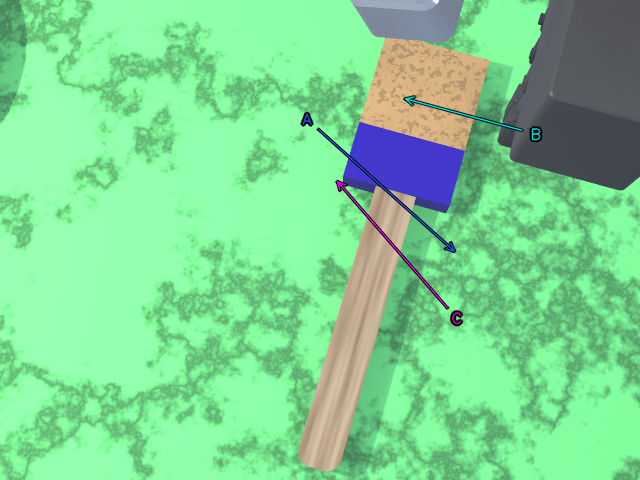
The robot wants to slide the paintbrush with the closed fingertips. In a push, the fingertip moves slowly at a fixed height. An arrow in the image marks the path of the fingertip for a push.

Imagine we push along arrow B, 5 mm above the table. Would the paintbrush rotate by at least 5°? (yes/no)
yes
